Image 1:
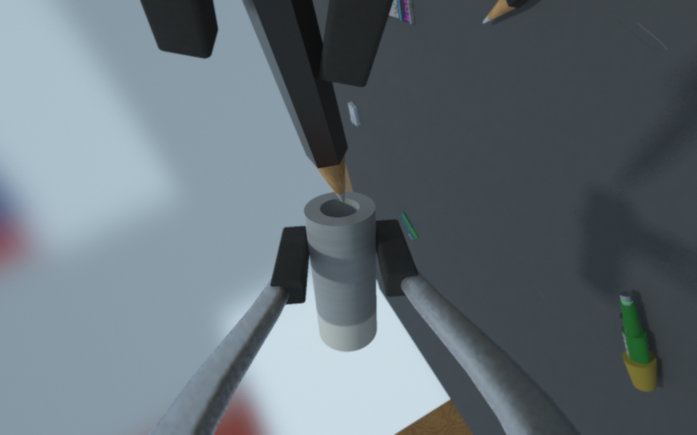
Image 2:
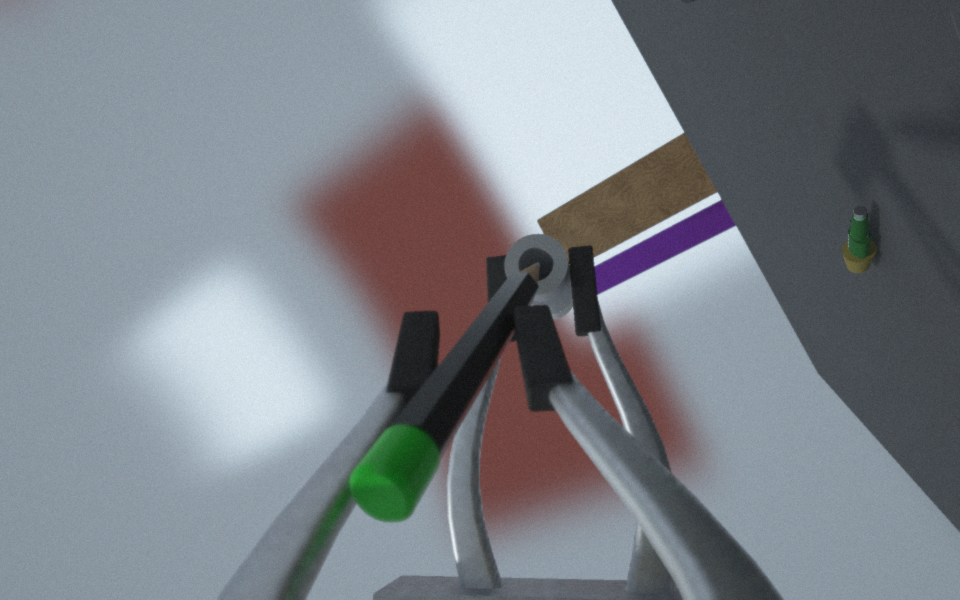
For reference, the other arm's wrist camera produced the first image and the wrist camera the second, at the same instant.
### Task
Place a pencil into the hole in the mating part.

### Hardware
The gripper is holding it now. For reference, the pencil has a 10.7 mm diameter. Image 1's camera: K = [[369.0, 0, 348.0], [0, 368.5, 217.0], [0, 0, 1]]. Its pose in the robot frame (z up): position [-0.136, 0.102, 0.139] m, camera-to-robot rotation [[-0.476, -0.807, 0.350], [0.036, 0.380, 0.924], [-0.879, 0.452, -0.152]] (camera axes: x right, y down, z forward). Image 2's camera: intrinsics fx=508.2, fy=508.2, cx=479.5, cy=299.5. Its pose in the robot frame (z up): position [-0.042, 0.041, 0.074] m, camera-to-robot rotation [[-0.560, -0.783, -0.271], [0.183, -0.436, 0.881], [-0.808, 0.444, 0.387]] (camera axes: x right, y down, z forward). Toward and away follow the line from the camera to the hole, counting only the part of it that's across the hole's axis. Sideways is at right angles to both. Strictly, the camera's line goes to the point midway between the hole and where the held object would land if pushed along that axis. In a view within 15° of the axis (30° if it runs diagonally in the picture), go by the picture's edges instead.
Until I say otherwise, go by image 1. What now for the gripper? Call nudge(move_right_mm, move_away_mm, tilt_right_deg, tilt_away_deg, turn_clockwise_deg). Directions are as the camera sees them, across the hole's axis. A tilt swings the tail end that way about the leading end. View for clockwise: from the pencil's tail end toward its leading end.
nudge(-1.2, 0.8, 8, 32, 0)
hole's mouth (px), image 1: (339, 207)
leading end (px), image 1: (343, 200)
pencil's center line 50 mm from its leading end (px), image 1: (300, 69)
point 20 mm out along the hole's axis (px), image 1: (335, 146)
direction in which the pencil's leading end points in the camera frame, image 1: [0.15, 0.45, 0.88]
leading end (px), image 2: (538, 263)
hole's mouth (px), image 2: (535, 264)
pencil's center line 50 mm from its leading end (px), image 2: (499, 320)
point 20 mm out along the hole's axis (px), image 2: (527, 247)
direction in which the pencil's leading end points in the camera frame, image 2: [0.30, -0.36, 0.88]
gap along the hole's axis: 2.8 mm
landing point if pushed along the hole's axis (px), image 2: (539, 265)
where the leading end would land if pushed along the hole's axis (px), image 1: (343, 208)
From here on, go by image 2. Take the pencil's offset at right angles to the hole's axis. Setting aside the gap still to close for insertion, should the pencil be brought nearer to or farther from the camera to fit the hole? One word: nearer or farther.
farther
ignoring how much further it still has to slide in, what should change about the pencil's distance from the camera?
make it farther
